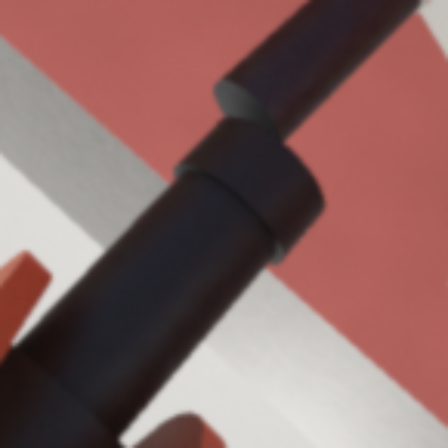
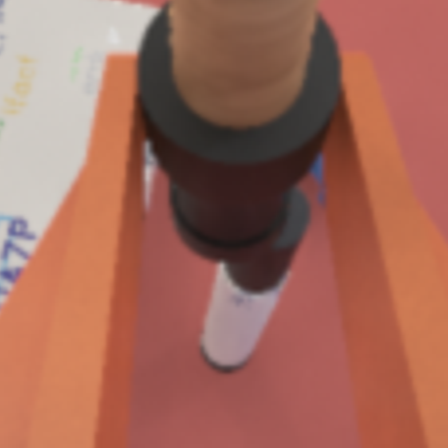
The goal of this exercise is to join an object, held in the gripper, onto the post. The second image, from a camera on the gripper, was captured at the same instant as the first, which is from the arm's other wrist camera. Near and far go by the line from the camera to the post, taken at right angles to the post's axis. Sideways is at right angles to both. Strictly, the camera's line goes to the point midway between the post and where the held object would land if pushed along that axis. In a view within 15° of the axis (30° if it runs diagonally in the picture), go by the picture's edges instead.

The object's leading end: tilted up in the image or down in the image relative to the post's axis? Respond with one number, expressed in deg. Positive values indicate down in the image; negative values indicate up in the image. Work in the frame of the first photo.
-3

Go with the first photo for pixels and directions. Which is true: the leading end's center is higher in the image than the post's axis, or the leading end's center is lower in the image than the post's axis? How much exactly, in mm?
Lower, 7.2 mm
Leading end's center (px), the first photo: (271, 166)
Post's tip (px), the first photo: (246, 116)
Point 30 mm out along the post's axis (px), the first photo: (77, 276)
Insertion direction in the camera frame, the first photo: [0.64, -0.64, 0.43]
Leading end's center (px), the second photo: (229, 207)
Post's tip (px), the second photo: (273, 211)
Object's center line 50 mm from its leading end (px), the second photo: (238, 78)
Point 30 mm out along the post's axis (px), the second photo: (296, 146)
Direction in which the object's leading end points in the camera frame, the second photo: [0.00, 0.41, 0.91]
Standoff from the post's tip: 2.0 mm
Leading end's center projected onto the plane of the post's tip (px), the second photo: (228, 210)
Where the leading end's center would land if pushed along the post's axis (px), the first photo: (280, 157)
